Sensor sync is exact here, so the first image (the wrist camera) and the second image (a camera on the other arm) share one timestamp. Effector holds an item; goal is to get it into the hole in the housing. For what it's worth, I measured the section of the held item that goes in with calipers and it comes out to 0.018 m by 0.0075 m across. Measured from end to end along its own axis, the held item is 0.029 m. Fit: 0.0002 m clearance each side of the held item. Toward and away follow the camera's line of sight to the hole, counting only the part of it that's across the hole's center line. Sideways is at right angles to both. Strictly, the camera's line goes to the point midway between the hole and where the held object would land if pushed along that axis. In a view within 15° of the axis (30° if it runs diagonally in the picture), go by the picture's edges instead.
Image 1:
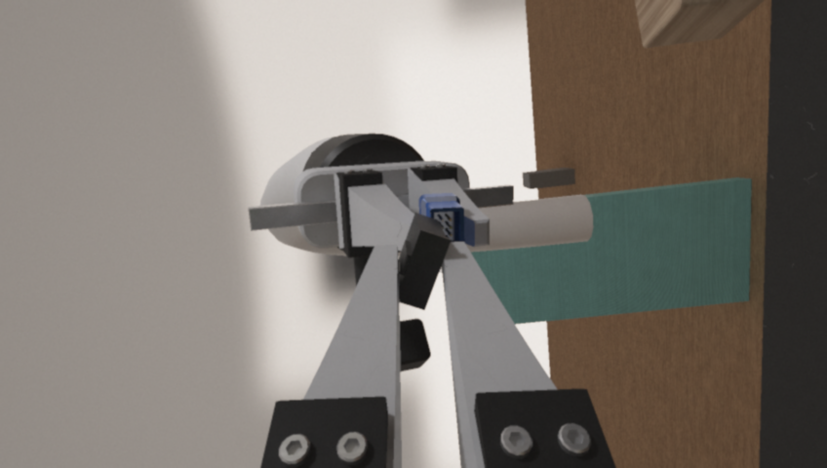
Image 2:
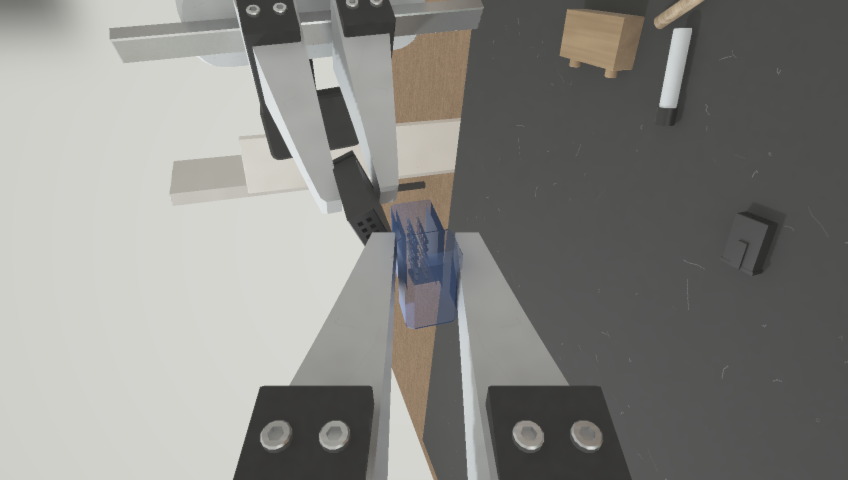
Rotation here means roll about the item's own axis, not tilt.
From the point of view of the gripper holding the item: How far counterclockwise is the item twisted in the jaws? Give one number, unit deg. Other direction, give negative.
-22
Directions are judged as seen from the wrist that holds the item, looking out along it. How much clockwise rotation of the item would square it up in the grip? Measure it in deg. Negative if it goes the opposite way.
-22
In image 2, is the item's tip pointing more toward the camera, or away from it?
toward
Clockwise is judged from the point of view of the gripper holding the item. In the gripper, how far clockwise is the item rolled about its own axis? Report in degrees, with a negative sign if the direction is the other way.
22
